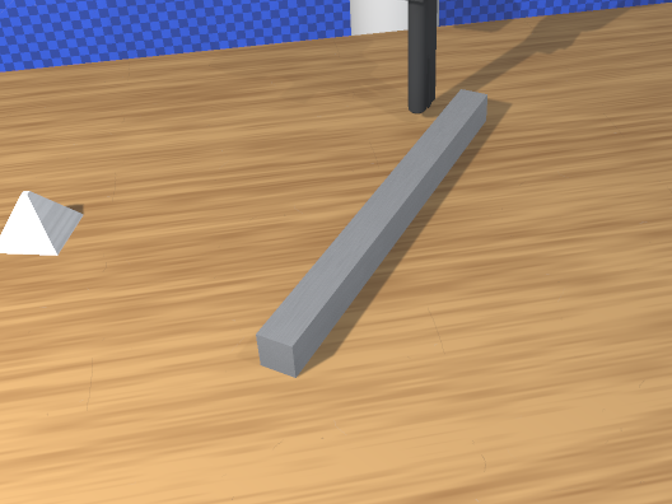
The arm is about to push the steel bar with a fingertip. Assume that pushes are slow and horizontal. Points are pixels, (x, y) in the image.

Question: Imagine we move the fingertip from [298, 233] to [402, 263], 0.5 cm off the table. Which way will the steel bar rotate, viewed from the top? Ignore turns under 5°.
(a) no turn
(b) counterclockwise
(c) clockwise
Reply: b
